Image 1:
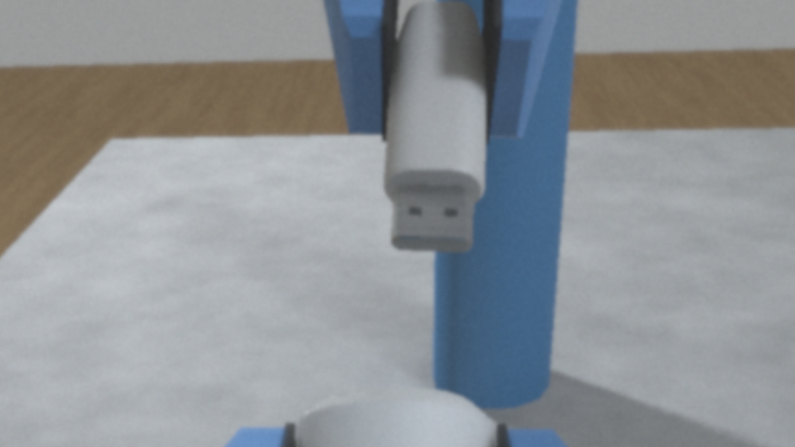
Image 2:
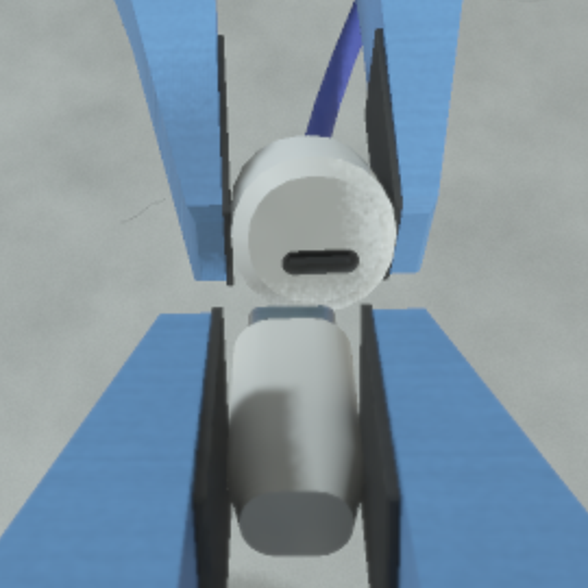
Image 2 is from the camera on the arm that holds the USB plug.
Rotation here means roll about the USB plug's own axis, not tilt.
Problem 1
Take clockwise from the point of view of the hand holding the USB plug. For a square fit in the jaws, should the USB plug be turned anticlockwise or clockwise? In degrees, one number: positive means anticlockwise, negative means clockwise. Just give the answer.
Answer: 0
